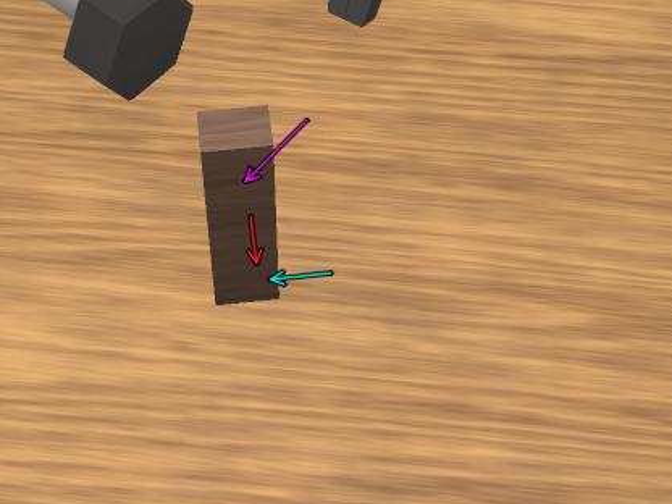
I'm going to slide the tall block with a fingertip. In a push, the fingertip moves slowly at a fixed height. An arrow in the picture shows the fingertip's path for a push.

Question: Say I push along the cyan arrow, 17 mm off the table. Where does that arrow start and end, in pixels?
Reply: From (331, 273) to (270, 279)

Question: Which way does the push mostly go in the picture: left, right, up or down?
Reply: left

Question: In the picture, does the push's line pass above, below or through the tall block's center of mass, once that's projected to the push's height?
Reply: Below it

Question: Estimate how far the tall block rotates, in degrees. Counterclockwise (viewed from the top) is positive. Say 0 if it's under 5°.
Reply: -12
